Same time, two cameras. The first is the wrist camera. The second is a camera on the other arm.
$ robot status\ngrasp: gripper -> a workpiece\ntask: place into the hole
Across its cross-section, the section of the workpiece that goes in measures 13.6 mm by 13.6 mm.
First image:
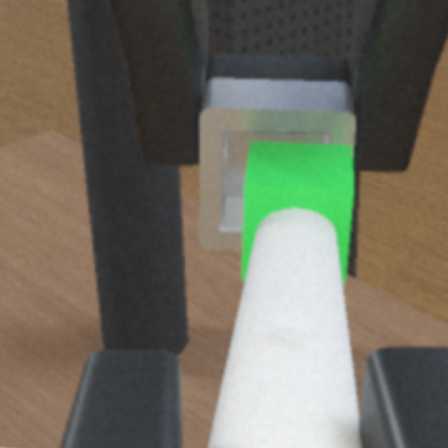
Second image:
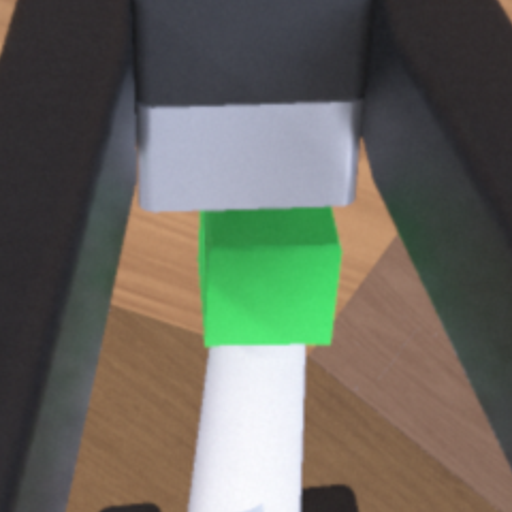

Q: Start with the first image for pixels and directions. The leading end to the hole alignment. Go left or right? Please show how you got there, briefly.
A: Leading end at (298,188), hole at (274,183)
Gap along the axis ≈ 6.3 mm
Pushed straight in, it lands at (297,170)
Its miss has a component of 23.0 px right
Scale that way ≈ 7.07 px/mm
Offset = 23.0 / 7.07 = 3.3 mm
=> Left
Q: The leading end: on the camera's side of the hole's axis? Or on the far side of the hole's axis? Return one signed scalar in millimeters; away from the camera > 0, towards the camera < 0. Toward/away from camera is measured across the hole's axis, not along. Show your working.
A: The first image: leading end at (298,188), hole at (274,183)
The second image: leading end at (269,204), hole at (238,145)
Let g be the gap along the axis, d the offset away from the first image's camera, and s the offset to the right in the first image
s ≈ 3.3 mm
In the first image it looks 0.6 mm out along the axis: 0.39 g + 0.92 d - 0.02 s = 0.6
In the second image it looks 6.2 mm out along the axis: 0.82 g - 0.57 d - 0.03 s = 6.2
Solving: g = 6.3 mm, d = -2.0 mm
=> -2.0
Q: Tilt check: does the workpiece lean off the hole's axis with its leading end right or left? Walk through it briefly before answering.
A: Leading end at (298,188)
50 mm back along its center line: (288,397)
If it were straight, that would be at (302,383)
The difference has a component of 14.1 px left
At about 9.6 px/mm, that's 14.1 / 9.6 = 1.5 mm
Its rear end leans asin(1.5 / 50) = 2° that way, so its leading end points right
=> Right
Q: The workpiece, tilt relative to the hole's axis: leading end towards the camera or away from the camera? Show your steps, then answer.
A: If it were straight, the workpiece would be seen about 23° from end-on
It's seen about 25° from end-on
Its rear end leans 25 - 23 = 2° away from the camera, so its leading end points towards the camera
=> Towards
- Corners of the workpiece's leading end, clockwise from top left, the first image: (252,141), (349,145), (341,232), (249,228)
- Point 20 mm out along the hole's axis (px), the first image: (273,246)
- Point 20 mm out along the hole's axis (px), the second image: (235,289)
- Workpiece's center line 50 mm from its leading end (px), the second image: (244,503)
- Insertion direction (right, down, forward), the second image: [-0.01, -0.85, -0.53]
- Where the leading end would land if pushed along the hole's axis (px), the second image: (271,156)
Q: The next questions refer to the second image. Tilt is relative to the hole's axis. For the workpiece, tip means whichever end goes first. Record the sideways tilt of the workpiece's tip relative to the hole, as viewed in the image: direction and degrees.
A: Right, 2°
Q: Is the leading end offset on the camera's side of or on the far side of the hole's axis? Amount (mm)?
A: Camera's side, 1.8 mm
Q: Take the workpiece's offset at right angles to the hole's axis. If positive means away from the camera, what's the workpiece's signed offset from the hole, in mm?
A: -1.8 mm
